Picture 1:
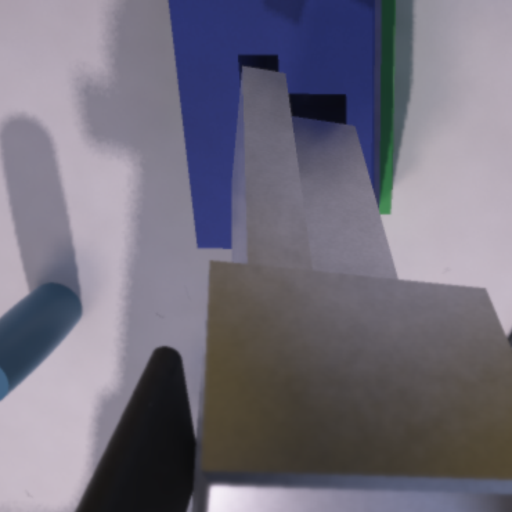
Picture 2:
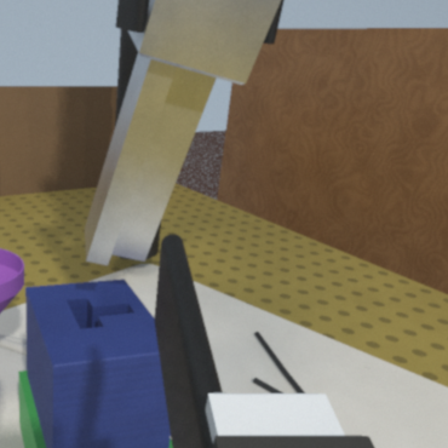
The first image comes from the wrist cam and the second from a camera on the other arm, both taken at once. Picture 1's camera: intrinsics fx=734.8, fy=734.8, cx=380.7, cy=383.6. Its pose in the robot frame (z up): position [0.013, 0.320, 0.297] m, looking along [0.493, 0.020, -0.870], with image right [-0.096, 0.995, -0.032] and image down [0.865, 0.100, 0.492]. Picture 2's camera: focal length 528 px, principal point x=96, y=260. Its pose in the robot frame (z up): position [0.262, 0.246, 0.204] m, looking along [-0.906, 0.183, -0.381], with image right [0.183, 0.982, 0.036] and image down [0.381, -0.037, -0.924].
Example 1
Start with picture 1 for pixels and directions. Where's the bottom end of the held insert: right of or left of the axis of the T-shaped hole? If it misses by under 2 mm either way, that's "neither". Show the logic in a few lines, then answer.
Tip at x=295, y=134, T-shaped hole at x=294, y=112
Gap along the axis ≈ 29.9 mm
Pushed straight in, it lands at x=310, y=112
Its miss has a component of 15.9 px right
Scale that way ≈ 3.69 px/mm
Offset = 15.9 / 3.69 = 4.3 mm
So: Right
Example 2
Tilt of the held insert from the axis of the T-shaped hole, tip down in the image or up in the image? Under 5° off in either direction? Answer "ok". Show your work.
Tip at x=295, y=134
50 mm back along its center line: x=312, y=250
If it were straight, that would be at x=257, y=190
The difference has a component of 63.5 px down in the image
At about 5.44 px/mm, that's 63.5 / 5.44 = 11.7 mm
Its back end leans asin(11.7 / 50) = 14° that way, so its tip points up in the image
So: Up
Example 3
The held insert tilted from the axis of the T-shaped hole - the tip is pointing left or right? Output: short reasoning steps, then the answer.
Tip at x=295, y=134
50 mm back along its center line: x=312, y=250
If it were straight, that would be at x=257, y=190
The difference has a component of 48.6 px right
At about 5.52 px/mm, that's 48.6 / 5.52 = 8.8 mm
Its back end leans asin(8.8 / 50) = 10° that way, so its tip points left
So: Left
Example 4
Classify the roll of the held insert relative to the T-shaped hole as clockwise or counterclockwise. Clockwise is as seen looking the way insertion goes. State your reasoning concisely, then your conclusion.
Across its tip, its midline runs from x=236, y=125 to x=351, y=142
Matched to the T-shaped hole, that would run from x=237, y=136 to x=352, y=131
So it's rolled about 11° clockwise
So: Clockwise
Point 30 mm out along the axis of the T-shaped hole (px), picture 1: x=277, y=133
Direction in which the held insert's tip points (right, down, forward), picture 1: [-0.15, -0.68, 0.72]
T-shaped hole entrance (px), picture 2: x=102, y=310
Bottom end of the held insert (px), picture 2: x=114, y=250
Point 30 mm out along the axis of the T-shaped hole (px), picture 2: x=105, y=250
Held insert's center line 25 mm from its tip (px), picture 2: x=131, y=201
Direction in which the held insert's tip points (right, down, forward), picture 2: [-0.27, 0.81, 0.52]
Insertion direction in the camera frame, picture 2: [-0.04, 0.92, 0.38]
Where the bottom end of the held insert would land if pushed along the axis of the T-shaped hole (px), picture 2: x=111, y=310
